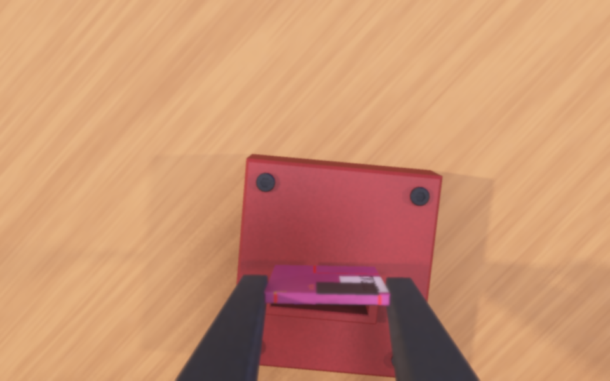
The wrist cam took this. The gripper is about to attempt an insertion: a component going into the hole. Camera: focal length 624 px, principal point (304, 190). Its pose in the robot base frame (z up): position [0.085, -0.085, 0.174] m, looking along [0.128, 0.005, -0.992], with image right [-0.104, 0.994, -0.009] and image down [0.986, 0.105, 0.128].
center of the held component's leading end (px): (324, 270)
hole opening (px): (320, 305)
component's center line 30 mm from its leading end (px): (326, 296)
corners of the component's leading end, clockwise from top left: (275, 264), (374, 266), (374, 275), (275, 273)
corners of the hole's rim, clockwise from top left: (271, 294), (369, 303), (368, 315), (270, 306)
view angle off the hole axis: 18 deg
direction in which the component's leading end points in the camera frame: [0.02, -0.05, 1.00]
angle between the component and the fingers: 21 deg
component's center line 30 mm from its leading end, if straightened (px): (328, 309)
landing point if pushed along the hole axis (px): (324, 263)

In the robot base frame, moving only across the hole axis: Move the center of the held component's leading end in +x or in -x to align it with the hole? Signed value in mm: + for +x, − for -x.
+11.0

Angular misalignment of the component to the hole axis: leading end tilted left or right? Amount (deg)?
0 deg

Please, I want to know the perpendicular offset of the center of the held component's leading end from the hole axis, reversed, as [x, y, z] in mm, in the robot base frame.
[11.0, 0.2, 0.0]

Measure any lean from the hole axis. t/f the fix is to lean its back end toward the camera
false

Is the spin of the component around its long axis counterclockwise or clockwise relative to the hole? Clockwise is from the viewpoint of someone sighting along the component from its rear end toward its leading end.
counterclockwise

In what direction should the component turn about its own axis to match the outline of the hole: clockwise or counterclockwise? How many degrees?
clockwise, 4 deg

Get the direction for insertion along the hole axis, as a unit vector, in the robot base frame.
[0.00, 0.00, -1.00]

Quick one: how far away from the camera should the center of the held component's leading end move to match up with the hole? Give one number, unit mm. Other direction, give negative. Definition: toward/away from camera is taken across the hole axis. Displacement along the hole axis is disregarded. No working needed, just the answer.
+10.9

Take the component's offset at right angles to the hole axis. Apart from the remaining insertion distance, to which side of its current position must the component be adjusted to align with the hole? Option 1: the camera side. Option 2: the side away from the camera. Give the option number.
2

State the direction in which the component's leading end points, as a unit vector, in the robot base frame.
[0.08, 0.02, -1.00]
